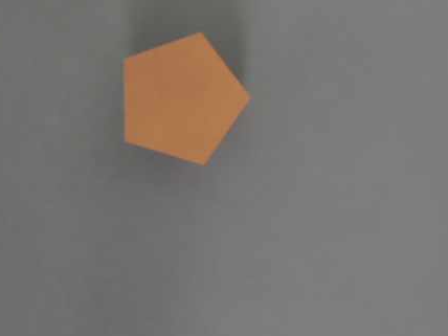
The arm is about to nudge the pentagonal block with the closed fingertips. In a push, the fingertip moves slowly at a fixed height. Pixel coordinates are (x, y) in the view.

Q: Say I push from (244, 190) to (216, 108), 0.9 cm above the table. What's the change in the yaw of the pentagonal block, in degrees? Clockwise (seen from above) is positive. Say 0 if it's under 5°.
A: -13
